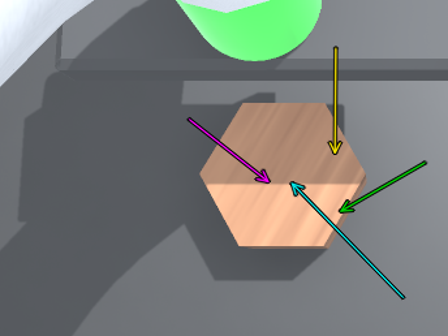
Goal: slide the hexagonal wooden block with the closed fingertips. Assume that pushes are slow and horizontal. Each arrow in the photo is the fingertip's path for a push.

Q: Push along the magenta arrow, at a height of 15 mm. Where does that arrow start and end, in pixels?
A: From [189, 119] to [268, 181]

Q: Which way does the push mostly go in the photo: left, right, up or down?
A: right

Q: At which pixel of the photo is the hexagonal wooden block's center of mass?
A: [287, 178]

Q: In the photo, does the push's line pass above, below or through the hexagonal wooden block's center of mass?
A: Below it

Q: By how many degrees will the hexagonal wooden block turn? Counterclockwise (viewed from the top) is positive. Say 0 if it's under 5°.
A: 10
